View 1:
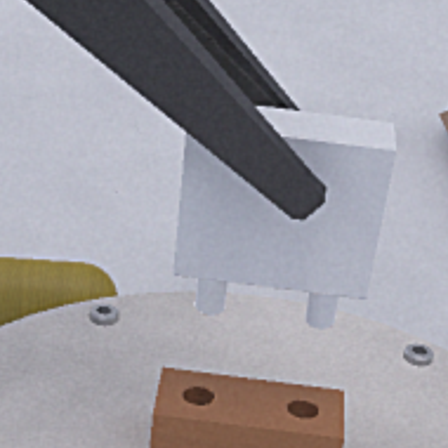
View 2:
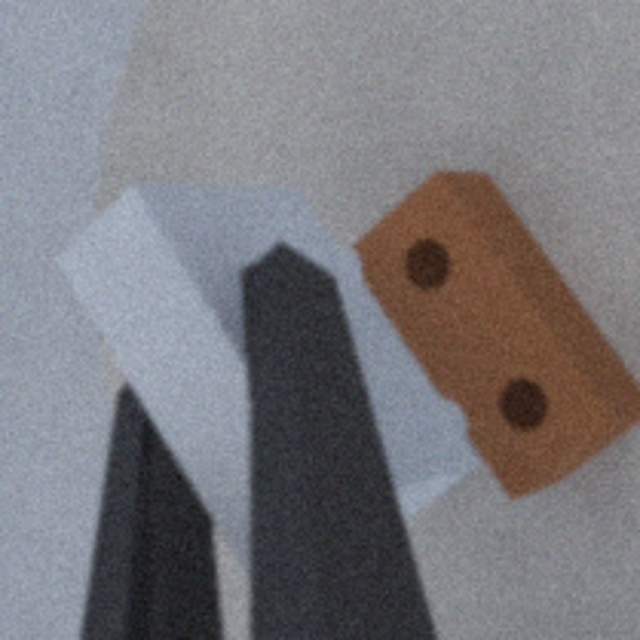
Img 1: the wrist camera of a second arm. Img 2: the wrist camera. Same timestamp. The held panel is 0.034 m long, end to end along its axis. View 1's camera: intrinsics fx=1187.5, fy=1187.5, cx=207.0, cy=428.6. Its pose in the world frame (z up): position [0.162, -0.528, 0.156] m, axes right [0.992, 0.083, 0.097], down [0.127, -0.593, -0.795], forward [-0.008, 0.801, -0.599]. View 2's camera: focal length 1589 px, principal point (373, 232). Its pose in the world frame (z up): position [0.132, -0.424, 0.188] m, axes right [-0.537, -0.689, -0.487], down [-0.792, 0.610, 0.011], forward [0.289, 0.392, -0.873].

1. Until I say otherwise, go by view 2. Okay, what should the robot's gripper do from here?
It's lined up and straight, so guide it straight in.
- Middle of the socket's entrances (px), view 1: (250, 401)
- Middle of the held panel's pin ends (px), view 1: (264, 316)
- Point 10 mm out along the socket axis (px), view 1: (257, 353)
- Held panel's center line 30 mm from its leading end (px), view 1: (289, 146)
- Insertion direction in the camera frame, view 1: [-0.10, 0.79, 0.60]
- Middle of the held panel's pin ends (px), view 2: (393, 345)
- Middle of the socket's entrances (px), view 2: (473, 333)
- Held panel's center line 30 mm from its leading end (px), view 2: (215, 373)
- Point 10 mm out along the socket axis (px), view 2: (430, 340)
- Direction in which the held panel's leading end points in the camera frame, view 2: [0.49, -0.01, 0.87]
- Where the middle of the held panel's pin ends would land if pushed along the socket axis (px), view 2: (471, 333)
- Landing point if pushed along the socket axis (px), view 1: (251, 401)
